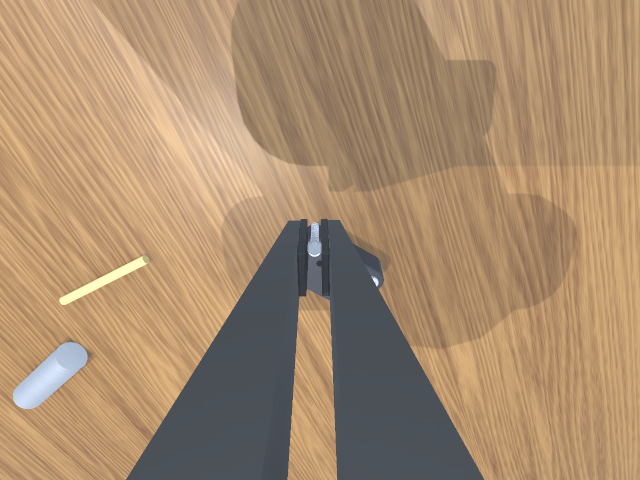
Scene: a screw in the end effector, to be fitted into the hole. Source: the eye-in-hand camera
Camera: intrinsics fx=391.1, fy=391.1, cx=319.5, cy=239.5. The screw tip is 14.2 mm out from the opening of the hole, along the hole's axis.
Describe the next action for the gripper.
Swing the screw's tail end 3.2° to the far side, pivoting on its tip. Move the screw 3.0 mm right and 25.7 mm to the far side. Then push it straight in.
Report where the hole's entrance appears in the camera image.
[319, 263]
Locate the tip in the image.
[314, 225]
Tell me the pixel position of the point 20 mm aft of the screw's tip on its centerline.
[314, 248]
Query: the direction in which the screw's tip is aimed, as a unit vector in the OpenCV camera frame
[0.00, -0.42, 0.91]
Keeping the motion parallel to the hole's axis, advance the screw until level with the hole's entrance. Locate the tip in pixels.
[316, 210]
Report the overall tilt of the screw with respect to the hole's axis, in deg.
3.5°
